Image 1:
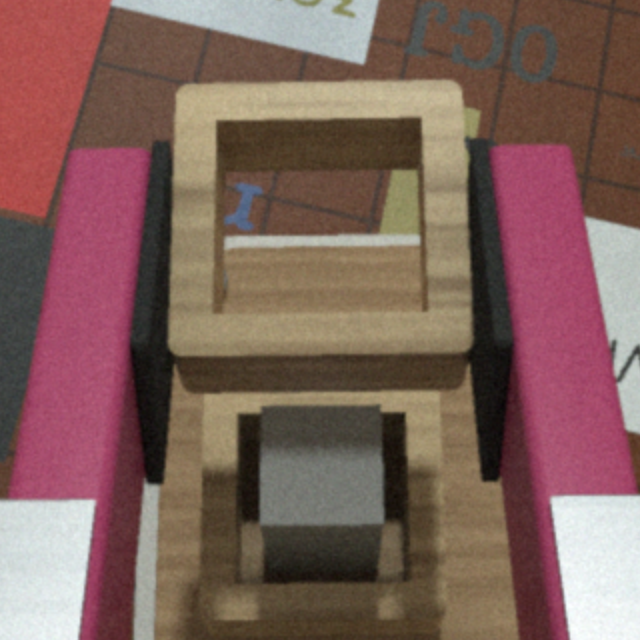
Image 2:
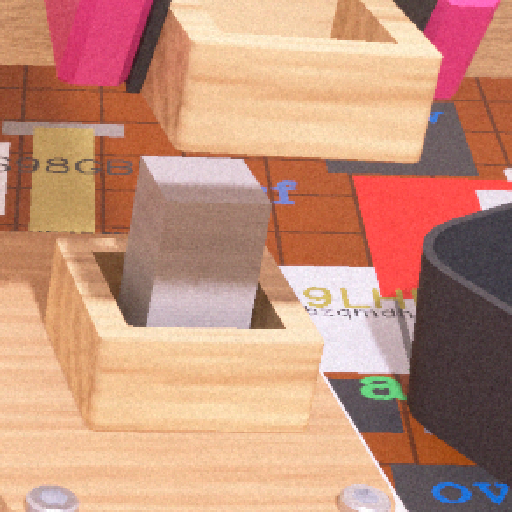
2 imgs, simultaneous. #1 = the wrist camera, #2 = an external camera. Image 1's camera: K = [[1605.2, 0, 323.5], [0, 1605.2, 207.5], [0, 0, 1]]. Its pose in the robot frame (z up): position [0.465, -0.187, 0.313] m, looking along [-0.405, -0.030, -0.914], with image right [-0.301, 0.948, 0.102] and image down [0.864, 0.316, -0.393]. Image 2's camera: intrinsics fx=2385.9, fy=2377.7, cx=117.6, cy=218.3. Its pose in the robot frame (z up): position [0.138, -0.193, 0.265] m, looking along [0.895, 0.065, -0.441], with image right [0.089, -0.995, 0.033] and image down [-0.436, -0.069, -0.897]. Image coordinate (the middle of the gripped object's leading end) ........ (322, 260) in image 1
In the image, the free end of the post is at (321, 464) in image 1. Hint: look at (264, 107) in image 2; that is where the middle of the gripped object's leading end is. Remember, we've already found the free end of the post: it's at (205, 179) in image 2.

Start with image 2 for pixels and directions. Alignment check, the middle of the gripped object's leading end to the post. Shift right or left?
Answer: Left

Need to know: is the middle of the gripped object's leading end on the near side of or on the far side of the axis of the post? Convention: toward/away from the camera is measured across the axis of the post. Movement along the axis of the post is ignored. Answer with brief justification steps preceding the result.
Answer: Image 2: leading end at (264, 107), post at (205, 179)
Image 1: leading end at (322, 260), post at (321, 464)
Let g be the gap along the axis, d the offset away from image 2's camera, and s the offset to the right in image 2
s ≈ 5.6 mm
In image 2 it looks 9.6 mm out along the axis: 0.92 g + 0.39 d = 9.6
In image 1 it looks 21.8 mm out along the axis: 0.24 g - 0.91 d + 0.34 s = 21.8
Solving: g = 17.7 mm, d = -17.2 mm
Final answer: Near side
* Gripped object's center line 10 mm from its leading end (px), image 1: (320, 225)
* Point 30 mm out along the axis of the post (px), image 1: (319, 387)
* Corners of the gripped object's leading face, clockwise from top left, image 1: (188, 138), (454, 134), (465, 391), (181, 394)
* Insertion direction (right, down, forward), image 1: [0.01, 0.39, 0.92]
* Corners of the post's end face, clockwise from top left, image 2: (141, 155), (242, 159), (272, 204), (166, 201)
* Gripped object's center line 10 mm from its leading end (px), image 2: (279, 29)
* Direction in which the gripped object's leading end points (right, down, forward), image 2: [-0.15, 0.90, 0.41]
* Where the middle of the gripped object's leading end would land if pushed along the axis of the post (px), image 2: (240, 241)
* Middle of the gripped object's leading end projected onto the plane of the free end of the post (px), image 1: (323, 315)
